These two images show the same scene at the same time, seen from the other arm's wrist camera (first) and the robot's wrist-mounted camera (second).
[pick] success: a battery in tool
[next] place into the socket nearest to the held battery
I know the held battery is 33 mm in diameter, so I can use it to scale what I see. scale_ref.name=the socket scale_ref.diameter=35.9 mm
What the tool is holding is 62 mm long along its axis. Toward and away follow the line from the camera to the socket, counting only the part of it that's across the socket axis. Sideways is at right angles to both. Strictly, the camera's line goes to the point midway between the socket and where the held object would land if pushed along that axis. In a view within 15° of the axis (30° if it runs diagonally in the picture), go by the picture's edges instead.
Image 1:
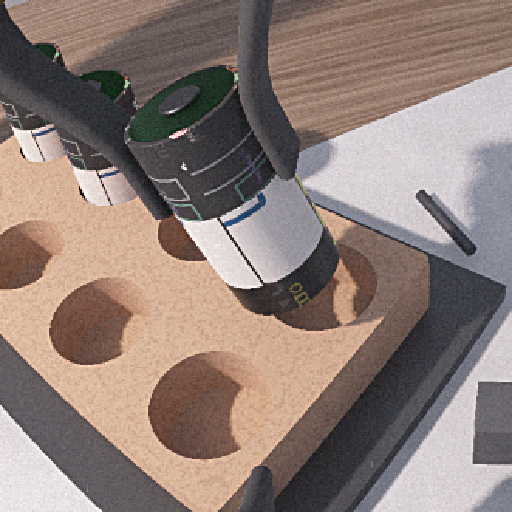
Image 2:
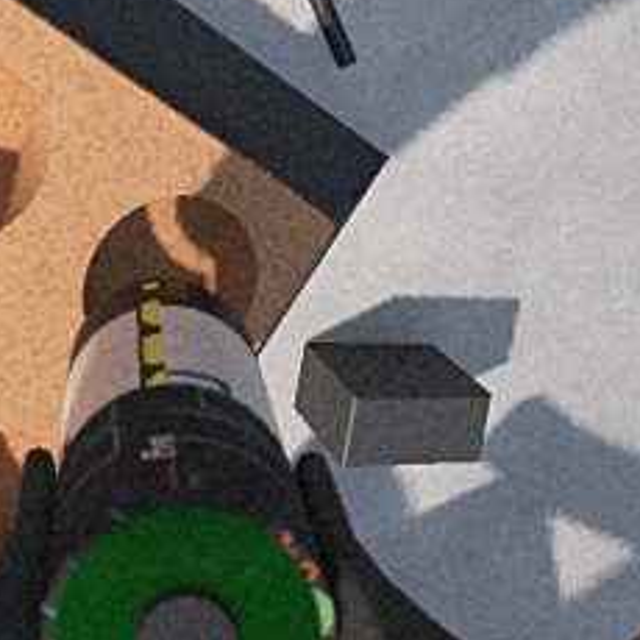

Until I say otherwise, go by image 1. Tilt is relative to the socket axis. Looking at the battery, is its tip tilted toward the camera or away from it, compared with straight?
toward
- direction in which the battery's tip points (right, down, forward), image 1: [0.37, 0.77, 0.52]
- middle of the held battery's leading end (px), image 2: x=162, y=369
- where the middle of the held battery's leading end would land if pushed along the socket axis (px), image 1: x=295, y=304
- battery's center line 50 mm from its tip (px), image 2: x=181, y=568
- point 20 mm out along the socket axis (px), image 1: x=310, y=241
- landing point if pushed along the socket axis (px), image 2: x=136, y=326
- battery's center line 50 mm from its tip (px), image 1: x=201, y=137
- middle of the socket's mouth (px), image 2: x=172, y=285
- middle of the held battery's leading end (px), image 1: x=287, y=271
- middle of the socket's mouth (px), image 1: x=319, y=284
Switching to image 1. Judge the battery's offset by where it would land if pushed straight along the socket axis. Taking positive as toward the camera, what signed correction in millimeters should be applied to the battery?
-5.6 mm
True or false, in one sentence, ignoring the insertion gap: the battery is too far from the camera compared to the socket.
False, it is not too far from the camera.
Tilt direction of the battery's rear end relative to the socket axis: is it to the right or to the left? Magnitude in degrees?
left, 15 degrees
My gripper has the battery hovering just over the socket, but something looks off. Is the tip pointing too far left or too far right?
Too far right.
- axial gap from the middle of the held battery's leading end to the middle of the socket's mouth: 15.5 mm
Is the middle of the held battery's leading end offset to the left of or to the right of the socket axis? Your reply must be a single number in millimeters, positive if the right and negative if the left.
-8.6
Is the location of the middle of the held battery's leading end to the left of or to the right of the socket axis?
left
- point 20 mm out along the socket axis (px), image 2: x=211, y=337
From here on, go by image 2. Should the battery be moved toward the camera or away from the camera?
toward the camera
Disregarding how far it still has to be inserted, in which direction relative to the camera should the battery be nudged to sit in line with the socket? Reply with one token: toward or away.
toward
